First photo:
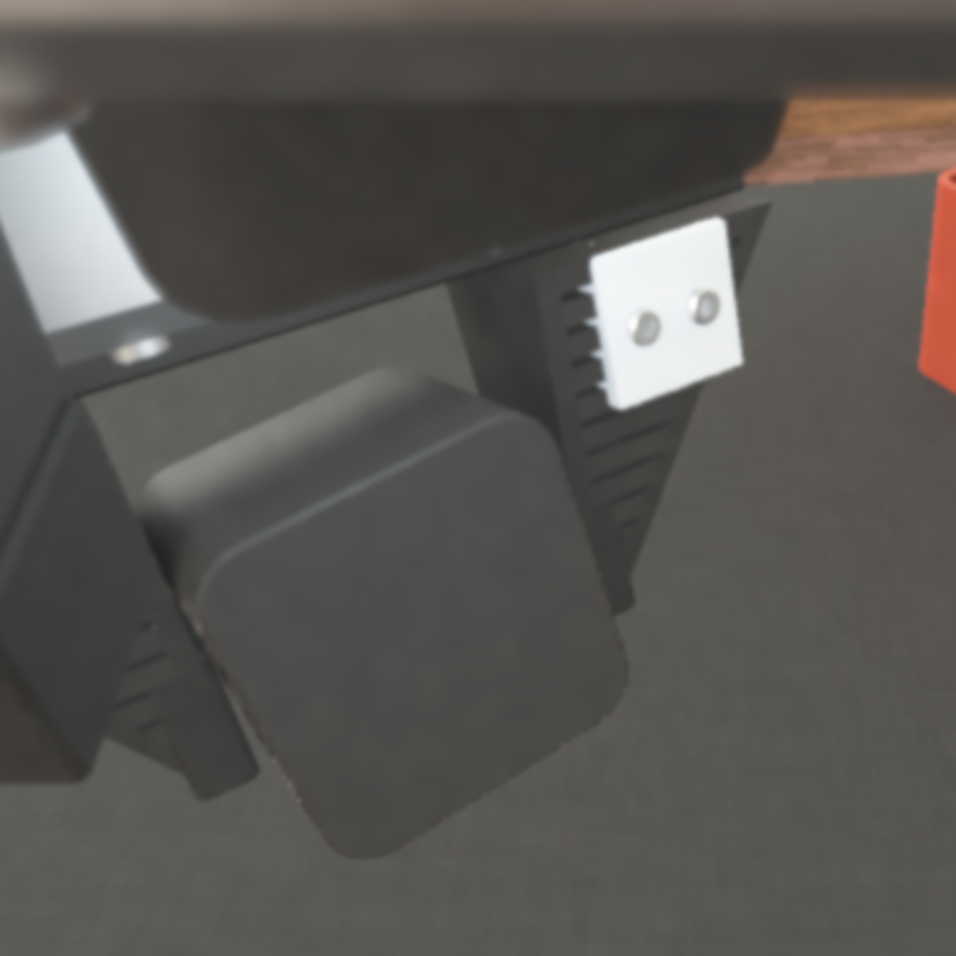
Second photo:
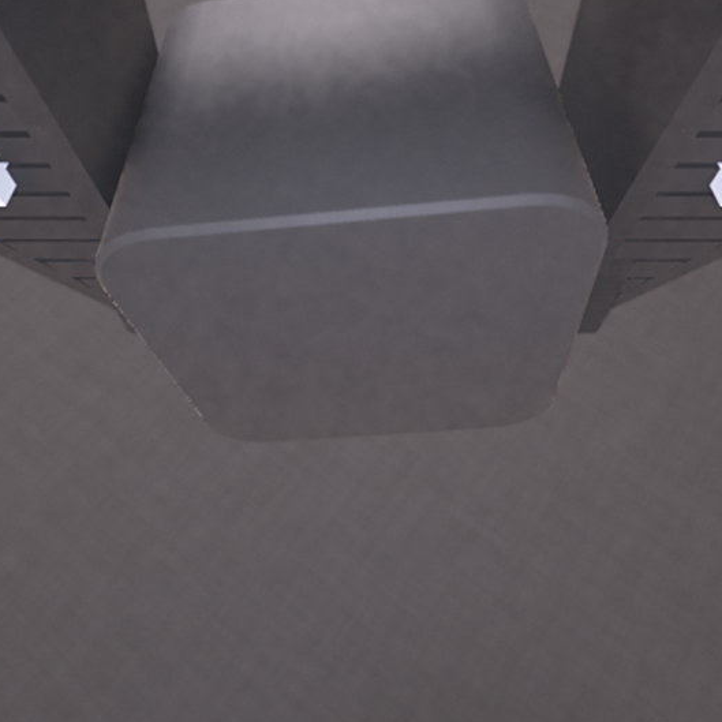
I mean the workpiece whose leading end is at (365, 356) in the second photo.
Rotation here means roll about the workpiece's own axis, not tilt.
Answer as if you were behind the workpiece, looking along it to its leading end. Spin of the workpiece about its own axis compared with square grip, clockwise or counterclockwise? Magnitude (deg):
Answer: Clockwise, 6.0 deg

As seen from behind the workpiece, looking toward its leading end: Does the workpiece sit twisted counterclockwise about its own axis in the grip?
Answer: No

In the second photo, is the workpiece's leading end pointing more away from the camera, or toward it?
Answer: Toward

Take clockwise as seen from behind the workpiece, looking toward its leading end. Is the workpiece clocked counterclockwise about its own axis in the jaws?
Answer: No
